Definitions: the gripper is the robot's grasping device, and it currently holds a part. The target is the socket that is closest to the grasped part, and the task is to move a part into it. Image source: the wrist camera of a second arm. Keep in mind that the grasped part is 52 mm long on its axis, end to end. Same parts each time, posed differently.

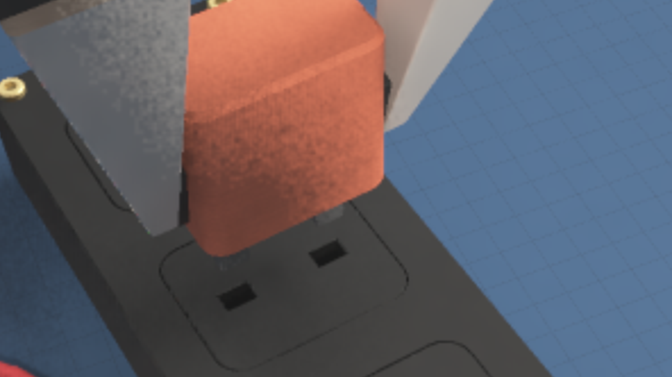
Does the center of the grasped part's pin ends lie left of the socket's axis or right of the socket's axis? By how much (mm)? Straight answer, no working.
0.0 mm
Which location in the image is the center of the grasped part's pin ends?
(279, 237)
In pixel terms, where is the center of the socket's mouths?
(283, 273)
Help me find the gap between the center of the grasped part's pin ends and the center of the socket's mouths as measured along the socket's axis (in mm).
11.7

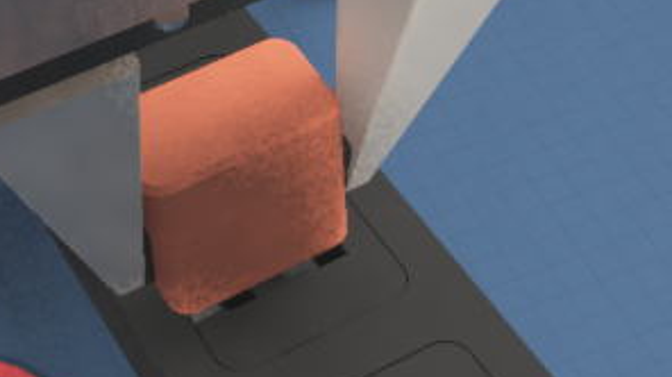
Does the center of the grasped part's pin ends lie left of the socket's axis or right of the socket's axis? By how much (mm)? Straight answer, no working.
7.5 mm left
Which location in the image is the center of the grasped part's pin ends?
(249, 288)
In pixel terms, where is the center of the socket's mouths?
(283, 273)
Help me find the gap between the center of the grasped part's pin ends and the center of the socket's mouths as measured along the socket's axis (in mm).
0.5

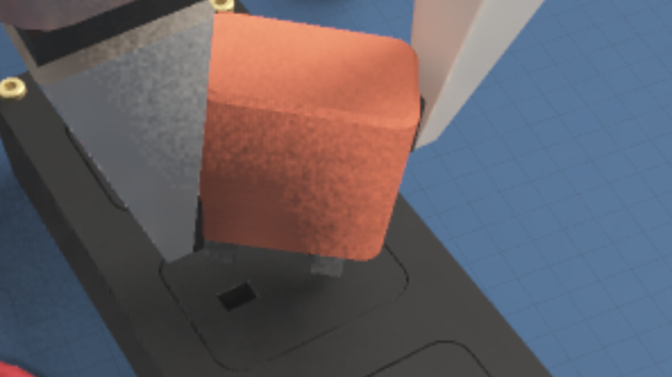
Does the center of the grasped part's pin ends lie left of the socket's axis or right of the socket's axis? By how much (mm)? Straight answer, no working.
1.8 mm left
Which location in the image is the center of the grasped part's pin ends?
(273, 262)
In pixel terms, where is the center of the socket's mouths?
(283, 273)
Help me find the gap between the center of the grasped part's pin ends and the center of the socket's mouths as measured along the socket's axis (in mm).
5.2

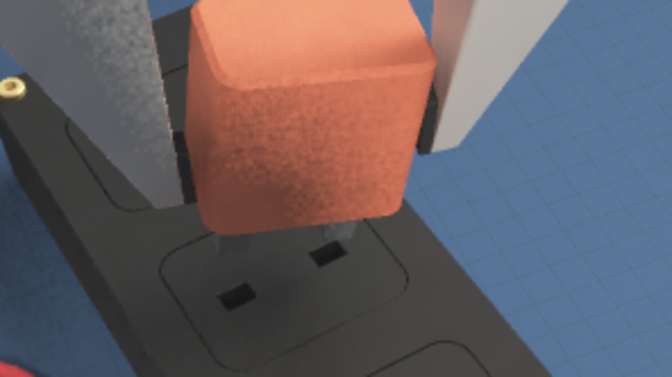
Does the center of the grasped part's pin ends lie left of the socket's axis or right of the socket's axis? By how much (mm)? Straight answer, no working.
0.8 mm right
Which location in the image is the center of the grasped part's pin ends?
(283, 241)
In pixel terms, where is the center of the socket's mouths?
(283, 273)
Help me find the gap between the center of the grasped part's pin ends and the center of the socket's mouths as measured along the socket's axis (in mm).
12.6

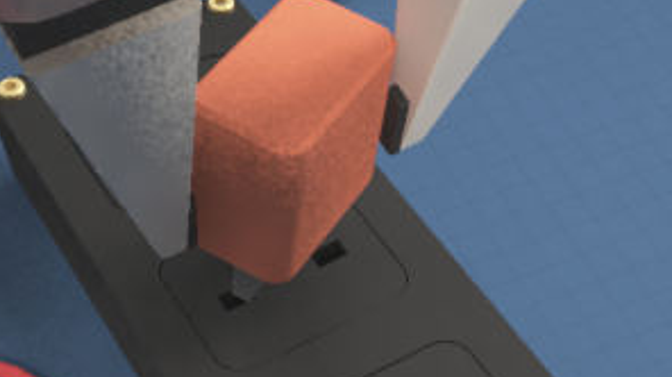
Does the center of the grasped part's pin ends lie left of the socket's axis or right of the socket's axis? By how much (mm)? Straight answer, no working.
1.1 mm left
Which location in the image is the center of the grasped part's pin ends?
(276, 256)
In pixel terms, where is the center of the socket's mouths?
(283, 273)
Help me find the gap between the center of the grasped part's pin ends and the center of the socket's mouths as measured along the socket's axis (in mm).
3.2

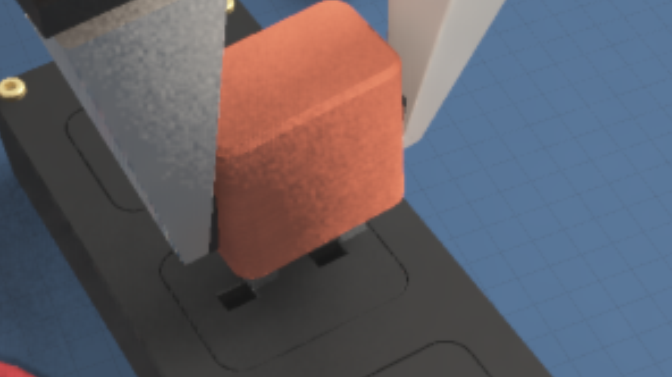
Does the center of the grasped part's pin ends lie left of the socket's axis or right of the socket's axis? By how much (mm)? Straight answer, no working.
5.1 mm right
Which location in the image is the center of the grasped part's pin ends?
(305, 255)
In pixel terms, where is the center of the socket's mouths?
(283, 273)
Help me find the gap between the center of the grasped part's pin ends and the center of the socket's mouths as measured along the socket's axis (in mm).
2.6

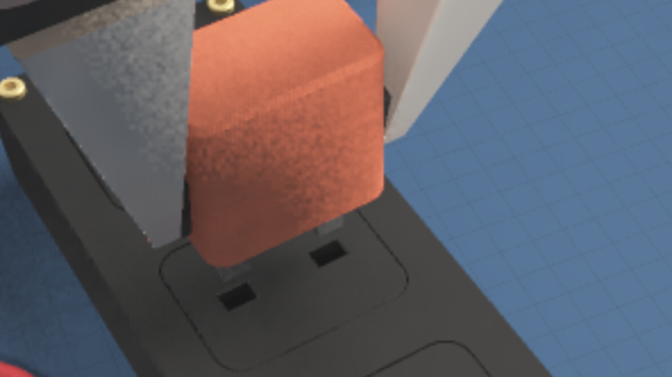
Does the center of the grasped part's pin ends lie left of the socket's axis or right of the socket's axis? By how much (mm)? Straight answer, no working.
0.0 mm
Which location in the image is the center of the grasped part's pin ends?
(280, 248)
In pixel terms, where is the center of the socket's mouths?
(283, 273)
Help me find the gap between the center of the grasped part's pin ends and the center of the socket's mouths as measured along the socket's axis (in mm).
8.4

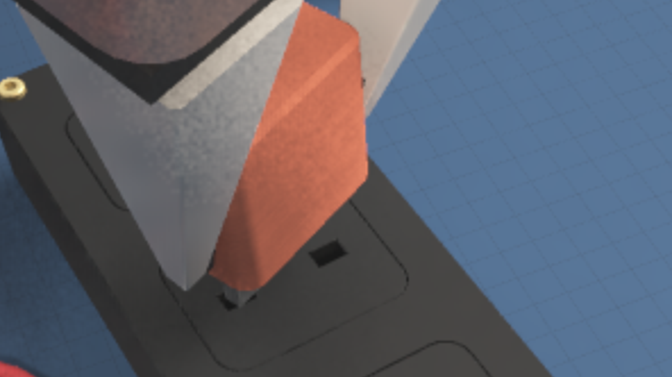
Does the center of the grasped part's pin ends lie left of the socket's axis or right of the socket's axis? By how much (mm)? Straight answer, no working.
0.8 mm left
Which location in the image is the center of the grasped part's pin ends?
(277, 259)
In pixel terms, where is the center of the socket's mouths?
(283, 273)
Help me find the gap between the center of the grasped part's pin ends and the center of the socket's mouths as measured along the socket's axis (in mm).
7.4
